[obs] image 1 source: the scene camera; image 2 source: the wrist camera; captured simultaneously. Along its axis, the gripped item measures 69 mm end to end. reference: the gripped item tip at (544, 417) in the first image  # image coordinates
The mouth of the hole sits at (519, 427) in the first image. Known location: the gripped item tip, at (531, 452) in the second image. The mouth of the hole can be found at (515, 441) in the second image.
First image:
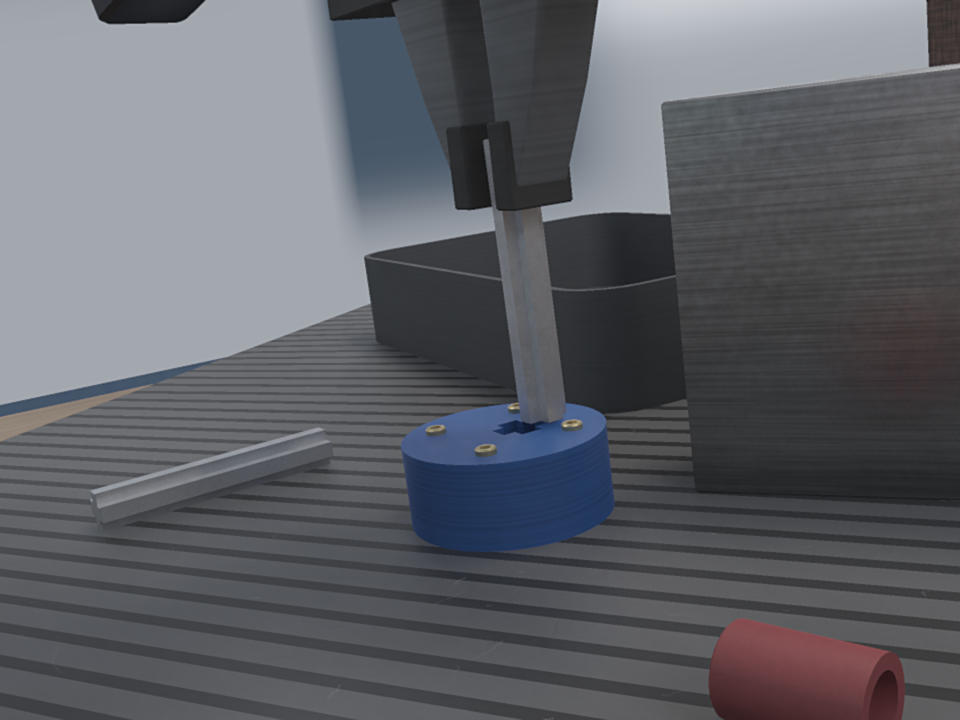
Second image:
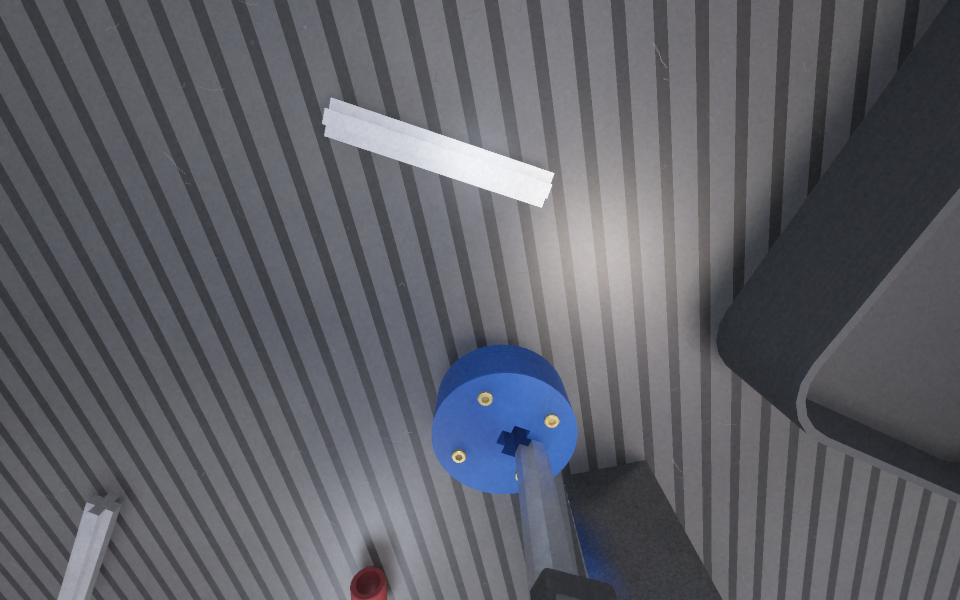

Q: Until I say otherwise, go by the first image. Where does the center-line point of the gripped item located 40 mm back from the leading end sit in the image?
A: (523, 257)
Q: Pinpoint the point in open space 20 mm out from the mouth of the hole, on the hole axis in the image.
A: (509, 347)
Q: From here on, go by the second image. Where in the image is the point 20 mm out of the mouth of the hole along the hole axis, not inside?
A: (521, 487)
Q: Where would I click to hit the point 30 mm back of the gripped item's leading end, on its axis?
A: (543, 528)
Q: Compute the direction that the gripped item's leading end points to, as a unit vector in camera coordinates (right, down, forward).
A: [0.01, -0.33, 0.94]
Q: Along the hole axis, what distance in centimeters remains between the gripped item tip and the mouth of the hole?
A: 0.11 cm
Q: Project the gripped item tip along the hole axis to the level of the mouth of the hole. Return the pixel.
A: (531, 450)
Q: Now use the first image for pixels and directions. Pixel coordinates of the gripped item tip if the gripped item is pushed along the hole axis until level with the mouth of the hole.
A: (544, 421)
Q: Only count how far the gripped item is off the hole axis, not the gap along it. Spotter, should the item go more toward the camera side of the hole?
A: Yes
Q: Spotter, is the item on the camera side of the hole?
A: No
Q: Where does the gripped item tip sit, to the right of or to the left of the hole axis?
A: Right
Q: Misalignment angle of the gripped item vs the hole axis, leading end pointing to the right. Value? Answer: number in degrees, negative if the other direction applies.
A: 1
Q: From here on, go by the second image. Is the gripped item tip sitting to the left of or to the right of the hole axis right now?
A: Right
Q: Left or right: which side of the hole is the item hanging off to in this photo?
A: right
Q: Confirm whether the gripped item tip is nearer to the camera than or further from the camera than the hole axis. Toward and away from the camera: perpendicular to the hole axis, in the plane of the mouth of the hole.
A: Further
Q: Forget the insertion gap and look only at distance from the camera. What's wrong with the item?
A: Too far from the camera.
